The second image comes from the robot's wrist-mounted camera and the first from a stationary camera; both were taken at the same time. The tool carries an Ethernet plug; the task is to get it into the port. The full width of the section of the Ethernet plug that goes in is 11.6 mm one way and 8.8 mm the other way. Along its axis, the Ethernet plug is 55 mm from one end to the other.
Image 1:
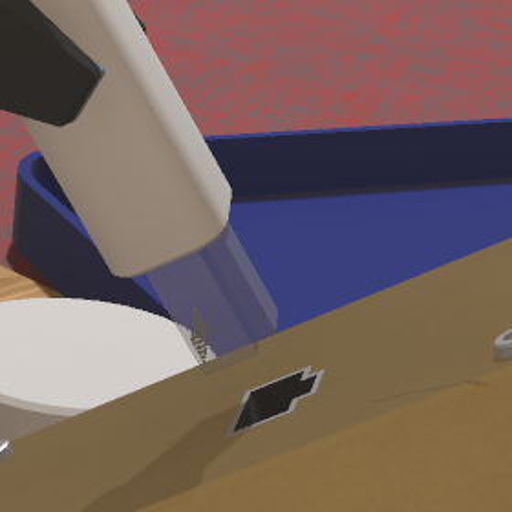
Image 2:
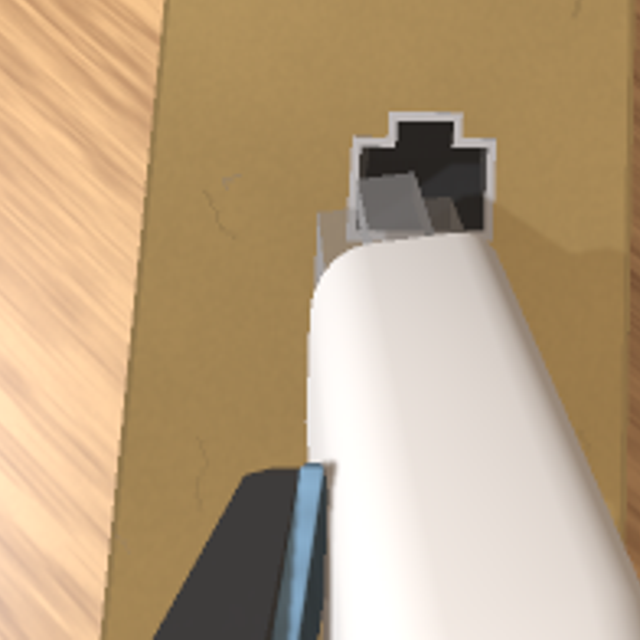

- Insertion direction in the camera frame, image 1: [0.46, 0.86, 0.21]
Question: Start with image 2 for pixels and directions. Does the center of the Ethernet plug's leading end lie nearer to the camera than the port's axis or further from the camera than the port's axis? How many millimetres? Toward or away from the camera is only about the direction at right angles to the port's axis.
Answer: Further, 1 mm
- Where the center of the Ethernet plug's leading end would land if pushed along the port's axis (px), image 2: [389, 204]
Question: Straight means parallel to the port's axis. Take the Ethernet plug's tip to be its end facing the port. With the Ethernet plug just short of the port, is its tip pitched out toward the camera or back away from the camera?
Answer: Back away from the camera
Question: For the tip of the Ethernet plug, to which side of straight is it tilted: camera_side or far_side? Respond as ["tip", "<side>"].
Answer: ["tip", "far_side"]
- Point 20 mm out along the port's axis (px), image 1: [190, 248]
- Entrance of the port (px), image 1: [269, 401]
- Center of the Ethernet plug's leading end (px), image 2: [383, 245]
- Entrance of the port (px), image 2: [422, 188]
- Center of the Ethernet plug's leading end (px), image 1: [234, 340]
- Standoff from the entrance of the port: 7 mm
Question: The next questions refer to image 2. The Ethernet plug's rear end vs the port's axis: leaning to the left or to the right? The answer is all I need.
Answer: Right
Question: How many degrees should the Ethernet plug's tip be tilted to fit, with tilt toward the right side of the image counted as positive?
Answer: 11°
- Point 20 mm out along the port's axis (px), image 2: [413, 314]
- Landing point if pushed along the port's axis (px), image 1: [263, 395]
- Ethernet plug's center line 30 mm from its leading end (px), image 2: [442, 493]
